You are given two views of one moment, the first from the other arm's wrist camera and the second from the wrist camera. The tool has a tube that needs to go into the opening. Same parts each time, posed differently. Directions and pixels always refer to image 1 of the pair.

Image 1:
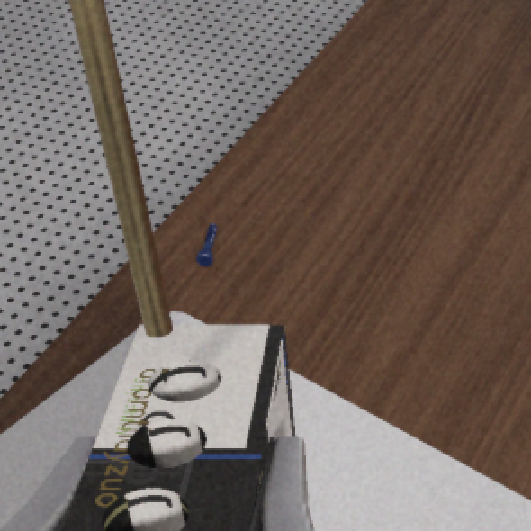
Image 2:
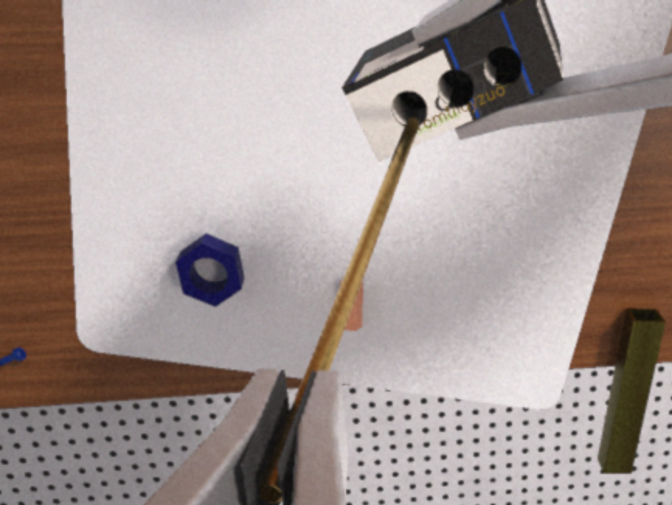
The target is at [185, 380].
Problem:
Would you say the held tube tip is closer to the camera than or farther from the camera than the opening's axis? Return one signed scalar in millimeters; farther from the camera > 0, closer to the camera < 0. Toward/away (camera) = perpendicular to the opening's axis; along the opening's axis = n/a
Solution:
-1

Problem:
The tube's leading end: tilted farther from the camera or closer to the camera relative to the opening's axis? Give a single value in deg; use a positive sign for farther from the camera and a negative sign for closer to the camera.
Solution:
-3

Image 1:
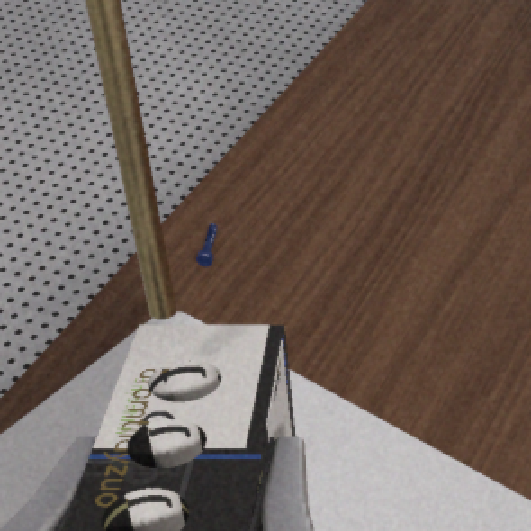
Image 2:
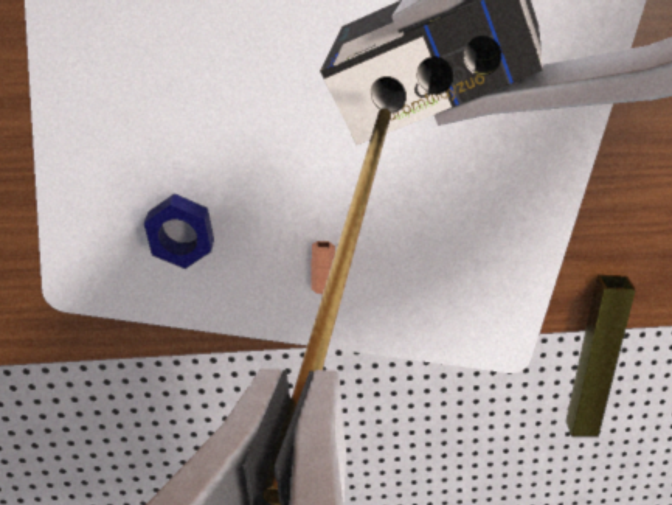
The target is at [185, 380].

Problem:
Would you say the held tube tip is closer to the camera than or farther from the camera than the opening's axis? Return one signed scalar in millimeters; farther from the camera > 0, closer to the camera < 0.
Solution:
1

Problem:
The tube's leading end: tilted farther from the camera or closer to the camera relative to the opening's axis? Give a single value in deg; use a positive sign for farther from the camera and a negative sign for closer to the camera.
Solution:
0

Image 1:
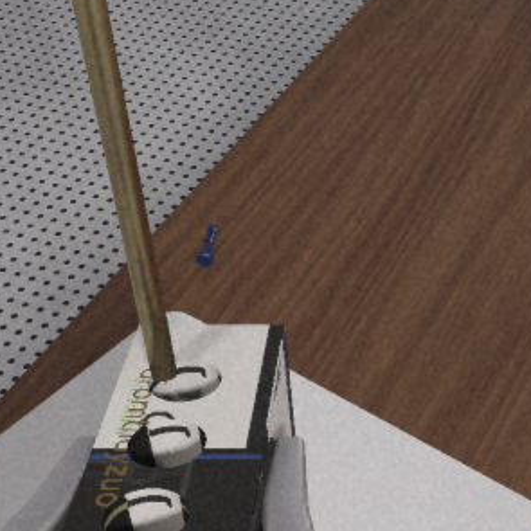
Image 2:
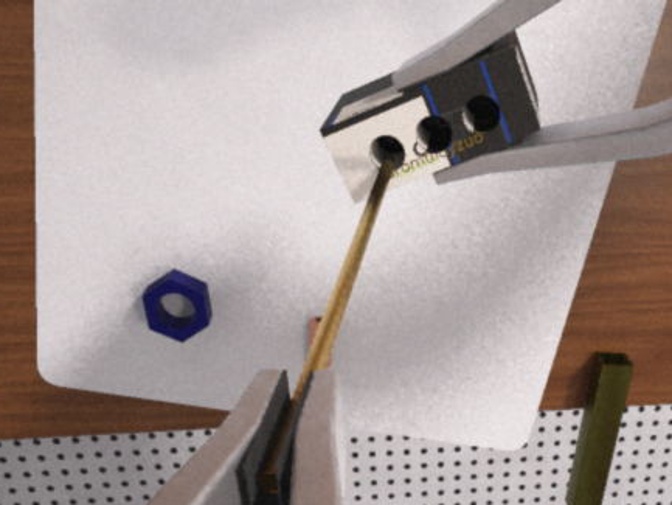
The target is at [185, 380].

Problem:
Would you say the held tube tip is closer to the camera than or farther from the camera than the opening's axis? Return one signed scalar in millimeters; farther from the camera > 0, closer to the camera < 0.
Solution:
2

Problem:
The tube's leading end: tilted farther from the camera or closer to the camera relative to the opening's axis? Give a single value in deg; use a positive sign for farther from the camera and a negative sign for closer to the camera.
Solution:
0

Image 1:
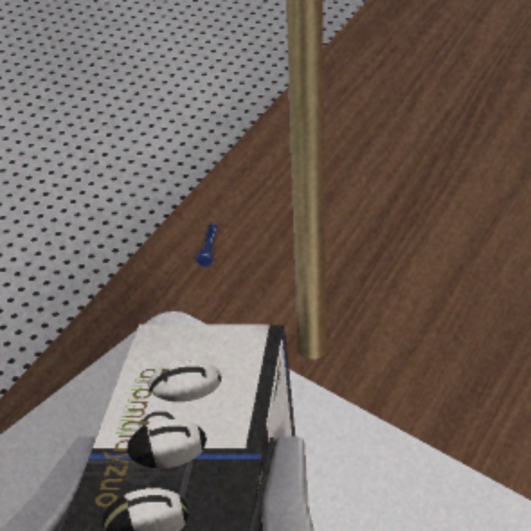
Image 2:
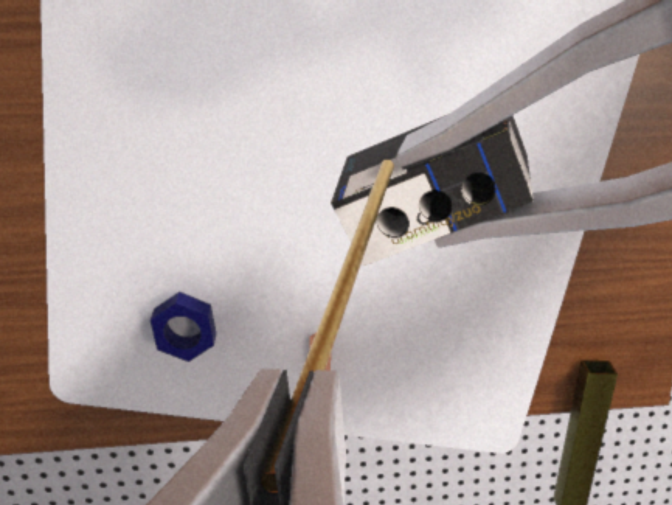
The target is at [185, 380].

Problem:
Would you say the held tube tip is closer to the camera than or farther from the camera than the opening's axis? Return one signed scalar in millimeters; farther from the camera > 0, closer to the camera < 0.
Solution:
-13

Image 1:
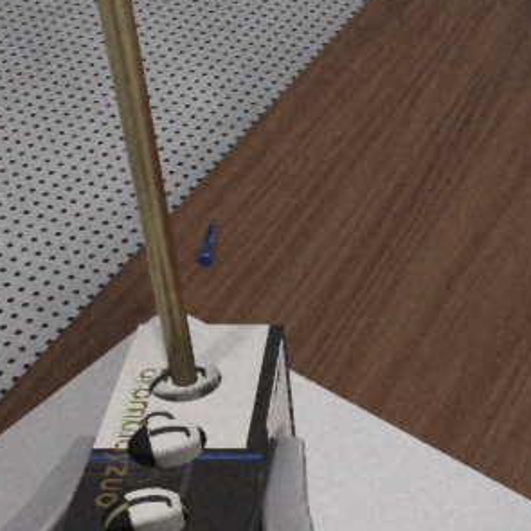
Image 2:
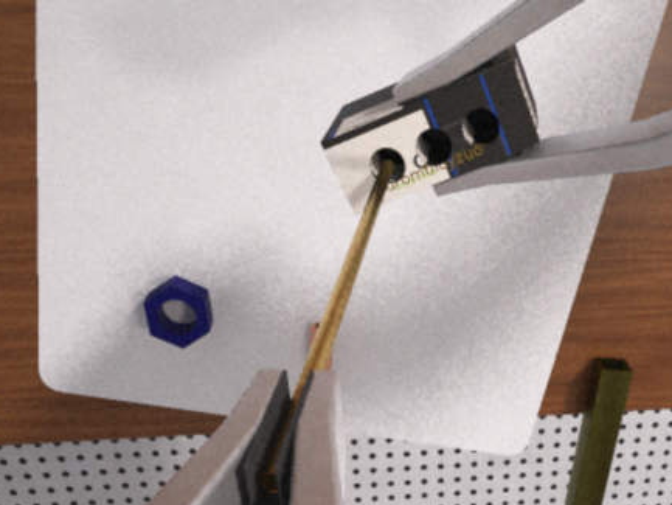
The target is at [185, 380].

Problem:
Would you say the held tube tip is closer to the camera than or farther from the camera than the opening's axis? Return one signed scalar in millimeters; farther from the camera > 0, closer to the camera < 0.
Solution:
0

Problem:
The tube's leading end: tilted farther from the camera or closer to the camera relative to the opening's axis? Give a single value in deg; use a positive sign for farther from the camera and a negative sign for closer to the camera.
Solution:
0
